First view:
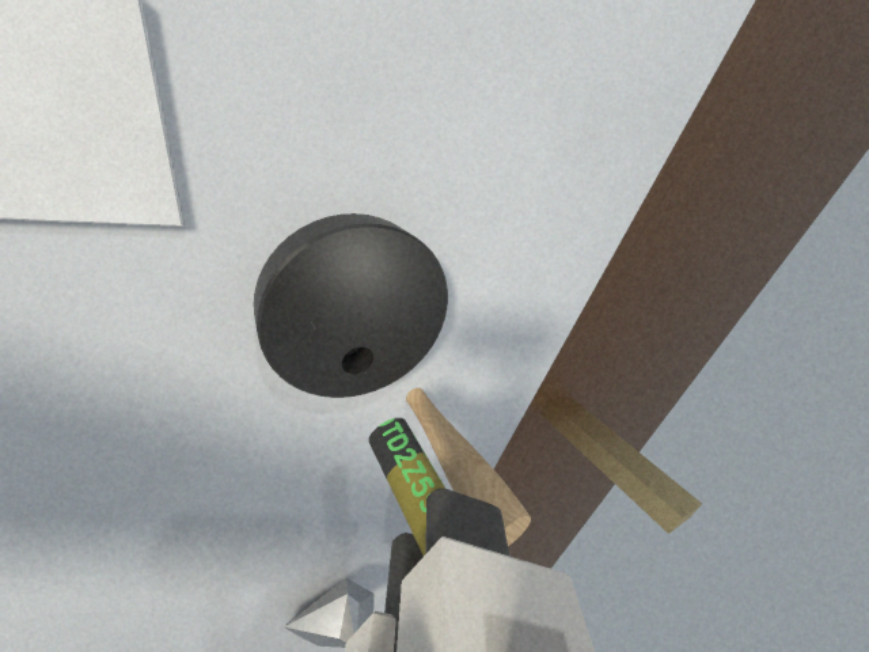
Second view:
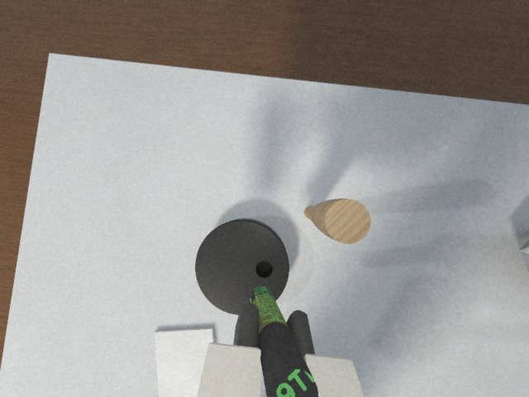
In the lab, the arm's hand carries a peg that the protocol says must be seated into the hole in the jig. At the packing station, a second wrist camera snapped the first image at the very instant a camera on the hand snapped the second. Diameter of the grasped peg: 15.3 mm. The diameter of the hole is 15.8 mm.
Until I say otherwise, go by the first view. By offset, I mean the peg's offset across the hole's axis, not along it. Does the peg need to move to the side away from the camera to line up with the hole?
Yes
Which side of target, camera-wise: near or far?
Near.
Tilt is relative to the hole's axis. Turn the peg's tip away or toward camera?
away
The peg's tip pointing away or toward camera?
toward
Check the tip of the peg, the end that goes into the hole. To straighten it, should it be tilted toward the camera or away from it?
Away from it
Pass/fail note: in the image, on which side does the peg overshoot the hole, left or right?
Left
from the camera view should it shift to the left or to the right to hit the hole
to the right
